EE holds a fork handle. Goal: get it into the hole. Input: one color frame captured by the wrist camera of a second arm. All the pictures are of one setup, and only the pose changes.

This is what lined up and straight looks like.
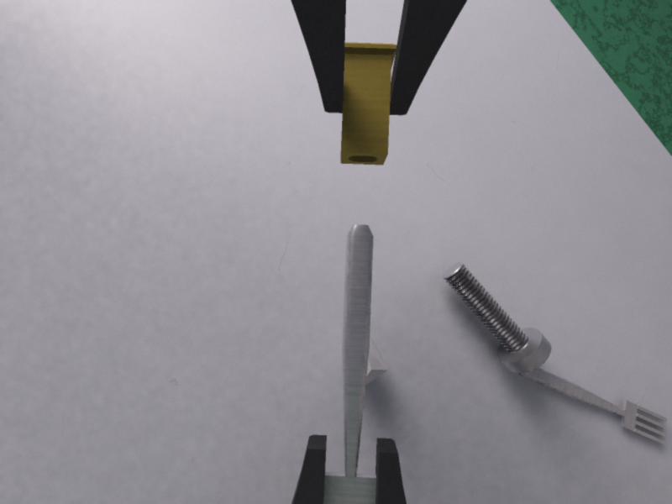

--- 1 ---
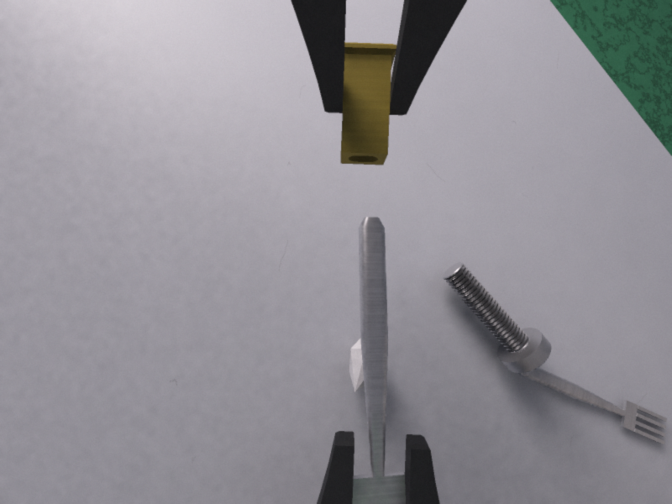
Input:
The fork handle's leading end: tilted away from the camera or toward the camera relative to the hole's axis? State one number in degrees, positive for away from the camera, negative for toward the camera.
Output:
5

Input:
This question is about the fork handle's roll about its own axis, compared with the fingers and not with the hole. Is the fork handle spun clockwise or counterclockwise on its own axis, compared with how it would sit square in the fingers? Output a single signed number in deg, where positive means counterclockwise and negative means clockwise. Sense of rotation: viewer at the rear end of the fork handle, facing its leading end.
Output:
-8

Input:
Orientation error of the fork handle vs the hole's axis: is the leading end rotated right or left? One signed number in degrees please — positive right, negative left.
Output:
-4

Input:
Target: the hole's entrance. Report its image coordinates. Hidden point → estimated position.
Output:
[363, 159]

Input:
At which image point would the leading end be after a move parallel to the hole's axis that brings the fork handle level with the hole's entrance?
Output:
[373, 162]

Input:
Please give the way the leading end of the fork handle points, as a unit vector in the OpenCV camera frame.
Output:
[-0.01, -0.99, 0.13]

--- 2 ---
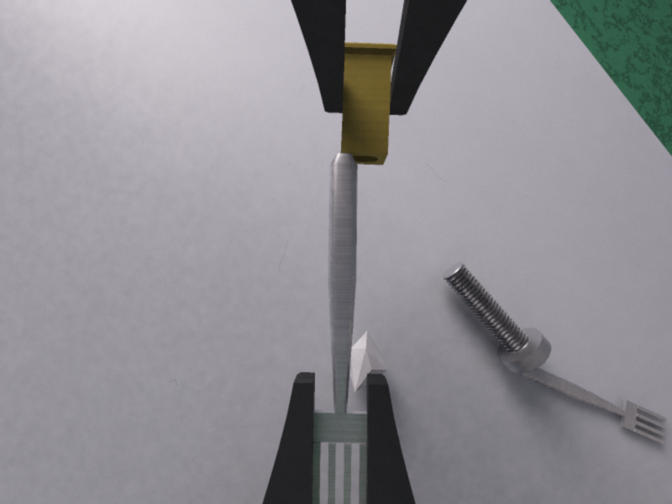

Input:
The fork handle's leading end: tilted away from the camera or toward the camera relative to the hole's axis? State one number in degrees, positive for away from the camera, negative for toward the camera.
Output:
0

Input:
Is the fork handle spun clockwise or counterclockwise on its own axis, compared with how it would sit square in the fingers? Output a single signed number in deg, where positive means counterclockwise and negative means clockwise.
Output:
0

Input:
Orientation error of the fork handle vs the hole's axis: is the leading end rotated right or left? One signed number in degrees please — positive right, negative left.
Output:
-2

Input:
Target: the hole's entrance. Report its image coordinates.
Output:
[363, 159]

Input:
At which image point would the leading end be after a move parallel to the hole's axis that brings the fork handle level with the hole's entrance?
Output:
[343, 153]

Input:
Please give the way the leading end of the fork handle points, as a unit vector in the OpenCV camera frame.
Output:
[0.01, -1.00, 0.04]

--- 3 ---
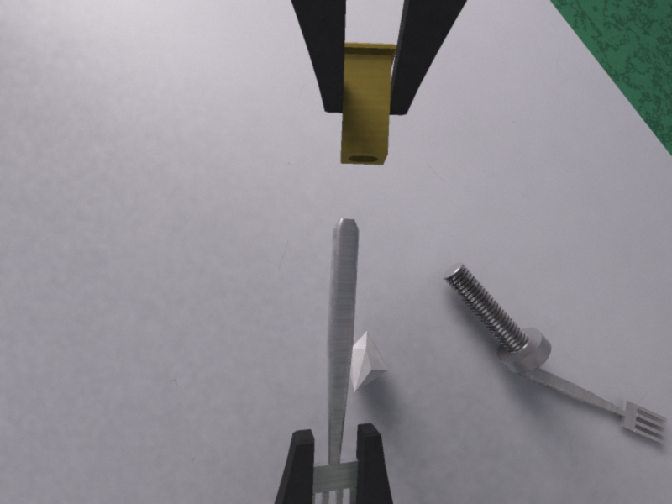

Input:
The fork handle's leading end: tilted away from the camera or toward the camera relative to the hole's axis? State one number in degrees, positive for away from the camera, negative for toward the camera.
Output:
-3

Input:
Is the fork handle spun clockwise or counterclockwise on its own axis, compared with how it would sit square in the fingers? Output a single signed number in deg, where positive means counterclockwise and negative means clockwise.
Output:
0

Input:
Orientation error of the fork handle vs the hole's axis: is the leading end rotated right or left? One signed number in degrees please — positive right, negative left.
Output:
1

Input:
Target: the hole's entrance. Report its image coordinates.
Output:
[363, 159]

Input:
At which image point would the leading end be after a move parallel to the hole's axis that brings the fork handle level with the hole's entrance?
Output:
[349, 157]

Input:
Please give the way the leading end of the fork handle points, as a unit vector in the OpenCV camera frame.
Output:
[0.05, -1.00, -0.02]

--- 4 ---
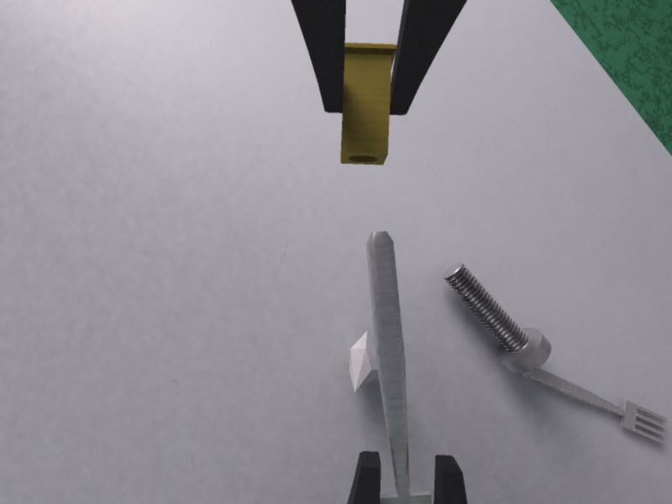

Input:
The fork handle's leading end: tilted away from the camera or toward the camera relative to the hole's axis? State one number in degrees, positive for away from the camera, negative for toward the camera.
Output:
2

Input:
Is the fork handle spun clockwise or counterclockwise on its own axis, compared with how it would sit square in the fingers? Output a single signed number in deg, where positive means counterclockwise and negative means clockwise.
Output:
0

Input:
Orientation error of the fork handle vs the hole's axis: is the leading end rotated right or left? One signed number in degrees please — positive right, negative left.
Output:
-7

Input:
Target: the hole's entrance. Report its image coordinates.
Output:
[363, 159]

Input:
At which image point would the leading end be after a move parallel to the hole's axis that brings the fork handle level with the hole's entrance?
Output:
[381, 157]

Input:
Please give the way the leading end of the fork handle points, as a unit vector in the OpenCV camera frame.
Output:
[-0.08, -0.99, 0.08]

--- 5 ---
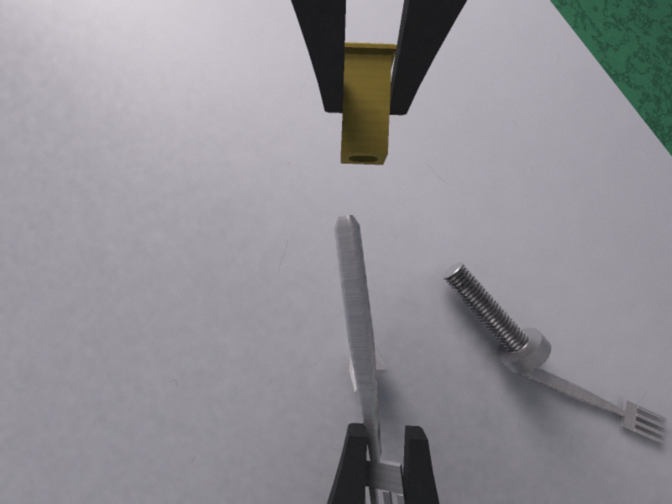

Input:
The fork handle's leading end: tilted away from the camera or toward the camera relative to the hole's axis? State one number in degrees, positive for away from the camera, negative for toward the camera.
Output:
-2

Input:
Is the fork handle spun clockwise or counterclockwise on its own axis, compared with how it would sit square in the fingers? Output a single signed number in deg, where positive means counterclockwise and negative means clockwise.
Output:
26

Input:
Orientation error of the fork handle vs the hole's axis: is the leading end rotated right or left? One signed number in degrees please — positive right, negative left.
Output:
-9

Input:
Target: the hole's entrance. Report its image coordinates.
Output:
[363, 159]

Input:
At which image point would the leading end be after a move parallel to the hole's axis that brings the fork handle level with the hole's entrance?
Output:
[347, 158]

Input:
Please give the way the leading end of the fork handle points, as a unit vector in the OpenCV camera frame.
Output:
[-0.12, -0.99, 0.01]

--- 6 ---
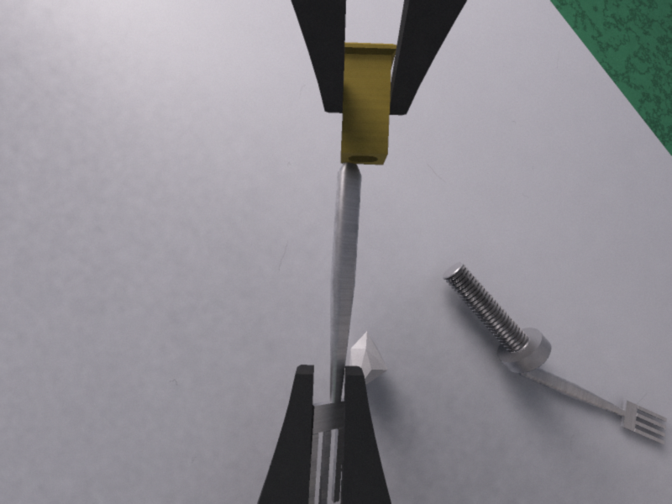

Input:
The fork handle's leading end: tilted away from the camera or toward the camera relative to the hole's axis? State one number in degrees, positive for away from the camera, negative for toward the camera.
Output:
0

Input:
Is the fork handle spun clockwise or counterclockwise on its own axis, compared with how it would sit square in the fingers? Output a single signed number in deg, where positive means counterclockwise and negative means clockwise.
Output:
-28

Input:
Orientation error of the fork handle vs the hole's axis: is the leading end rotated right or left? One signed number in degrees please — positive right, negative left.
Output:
1

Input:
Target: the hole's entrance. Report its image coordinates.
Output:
[363, 159]

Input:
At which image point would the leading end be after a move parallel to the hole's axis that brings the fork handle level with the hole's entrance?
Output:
[350, 162]

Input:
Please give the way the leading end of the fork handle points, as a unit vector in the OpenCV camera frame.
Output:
[0.06, -1.00, 0.03]
